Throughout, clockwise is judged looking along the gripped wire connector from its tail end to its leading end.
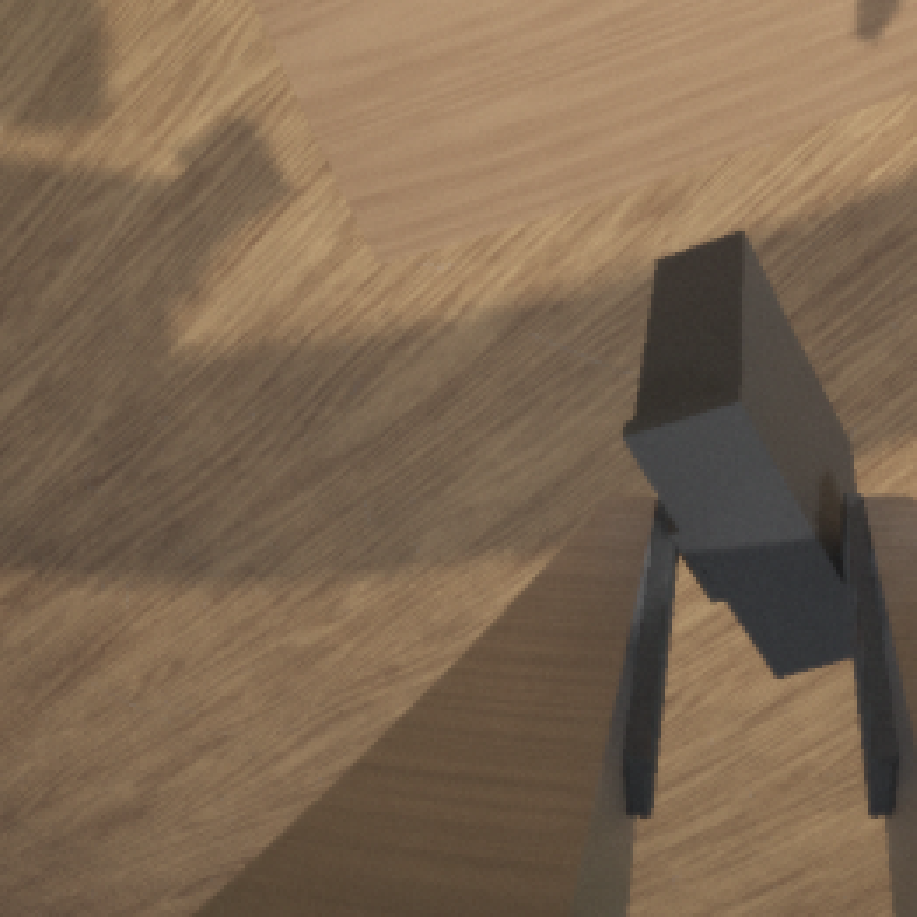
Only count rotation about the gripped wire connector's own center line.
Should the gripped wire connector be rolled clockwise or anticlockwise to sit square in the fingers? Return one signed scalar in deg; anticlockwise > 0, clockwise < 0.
-23
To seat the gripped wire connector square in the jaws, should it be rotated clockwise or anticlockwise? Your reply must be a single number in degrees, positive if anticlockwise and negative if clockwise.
-23
